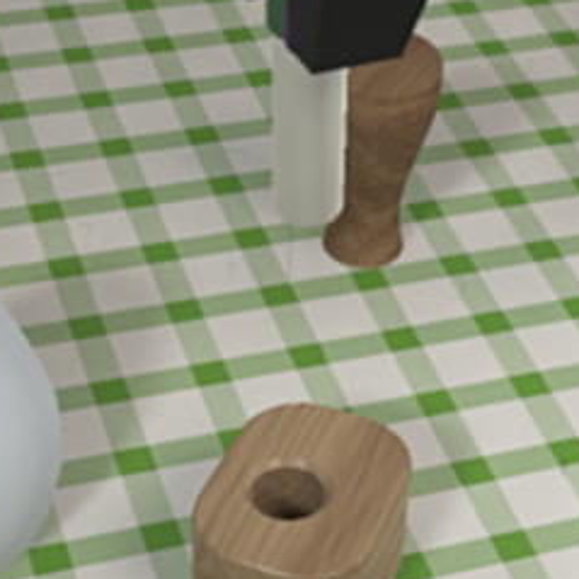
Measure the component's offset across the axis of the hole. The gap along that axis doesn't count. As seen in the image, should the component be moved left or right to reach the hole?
Left
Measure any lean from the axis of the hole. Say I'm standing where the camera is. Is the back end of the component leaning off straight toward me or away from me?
Toward
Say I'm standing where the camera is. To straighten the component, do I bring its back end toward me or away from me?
Away
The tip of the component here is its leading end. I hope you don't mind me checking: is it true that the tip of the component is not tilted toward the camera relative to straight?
Yes
